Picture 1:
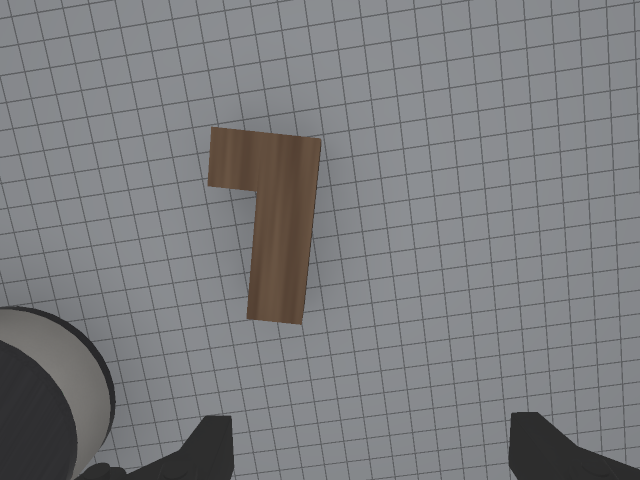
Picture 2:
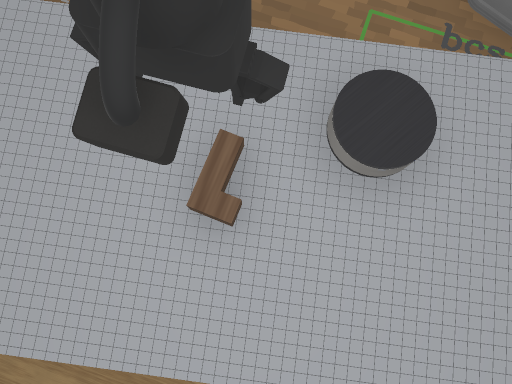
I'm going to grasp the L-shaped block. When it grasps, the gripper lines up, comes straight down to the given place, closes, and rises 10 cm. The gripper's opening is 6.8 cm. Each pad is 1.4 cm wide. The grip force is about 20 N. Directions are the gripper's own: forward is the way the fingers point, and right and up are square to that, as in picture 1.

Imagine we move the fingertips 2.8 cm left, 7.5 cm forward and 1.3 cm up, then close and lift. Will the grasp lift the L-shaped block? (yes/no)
yes
